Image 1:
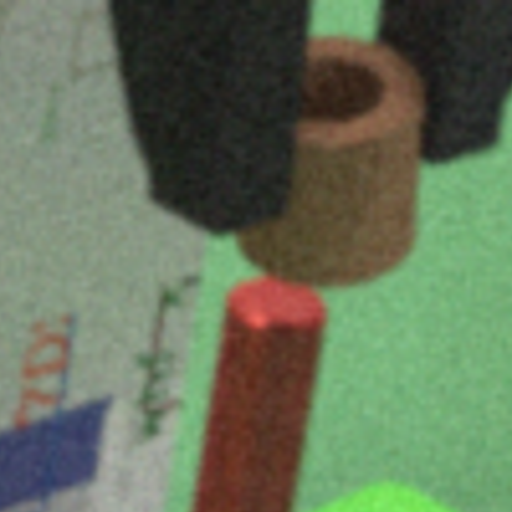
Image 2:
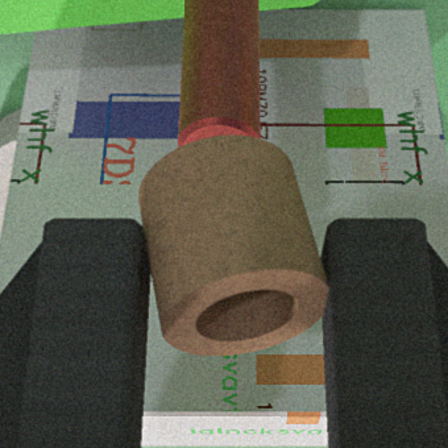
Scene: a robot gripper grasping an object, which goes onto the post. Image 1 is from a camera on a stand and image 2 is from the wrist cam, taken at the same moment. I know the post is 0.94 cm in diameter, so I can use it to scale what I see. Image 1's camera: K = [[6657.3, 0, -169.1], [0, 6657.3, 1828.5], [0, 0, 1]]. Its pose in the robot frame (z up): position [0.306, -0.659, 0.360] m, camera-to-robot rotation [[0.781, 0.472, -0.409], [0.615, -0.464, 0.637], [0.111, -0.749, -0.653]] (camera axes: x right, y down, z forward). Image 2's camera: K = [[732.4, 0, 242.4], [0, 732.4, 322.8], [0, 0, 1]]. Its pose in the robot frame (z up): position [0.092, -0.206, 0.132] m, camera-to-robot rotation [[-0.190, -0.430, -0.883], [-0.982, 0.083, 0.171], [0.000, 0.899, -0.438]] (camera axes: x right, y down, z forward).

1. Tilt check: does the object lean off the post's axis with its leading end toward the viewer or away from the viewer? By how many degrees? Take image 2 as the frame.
1.5° away
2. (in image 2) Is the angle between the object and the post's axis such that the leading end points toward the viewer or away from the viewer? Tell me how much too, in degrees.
1.5° away
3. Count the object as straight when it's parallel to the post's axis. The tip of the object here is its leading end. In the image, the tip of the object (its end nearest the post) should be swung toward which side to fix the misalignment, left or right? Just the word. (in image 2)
right
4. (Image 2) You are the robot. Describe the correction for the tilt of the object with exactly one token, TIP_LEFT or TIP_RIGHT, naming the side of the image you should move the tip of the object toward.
TIP_RIGHT
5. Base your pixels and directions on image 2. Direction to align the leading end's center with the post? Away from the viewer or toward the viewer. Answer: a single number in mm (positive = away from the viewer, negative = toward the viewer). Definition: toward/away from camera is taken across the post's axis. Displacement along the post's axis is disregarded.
4.1
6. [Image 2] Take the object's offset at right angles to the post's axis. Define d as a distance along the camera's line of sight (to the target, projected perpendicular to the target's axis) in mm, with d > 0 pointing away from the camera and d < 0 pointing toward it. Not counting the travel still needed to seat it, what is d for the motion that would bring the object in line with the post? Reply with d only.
4.1
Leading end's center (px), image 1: [325, 235]
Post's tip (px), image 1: [278, 299]
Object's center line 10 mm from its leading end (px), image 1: [327, 140]
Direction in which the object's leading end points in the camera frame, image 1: [0.03, 0.65, 0.76]
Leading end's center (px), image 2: [216, 187]
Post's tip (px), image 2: [219, 149]
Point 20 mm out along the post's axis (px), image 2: [216, 308]
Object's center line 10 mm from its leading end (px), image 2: [235, 269]
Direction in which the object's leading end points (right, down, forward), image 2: [-0.20, -0.87, 0.44]
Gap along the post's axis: 8.2 mm
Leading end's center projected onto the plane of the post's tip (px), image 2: [217, 125]
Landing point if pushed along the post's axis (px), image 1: [310, 319]
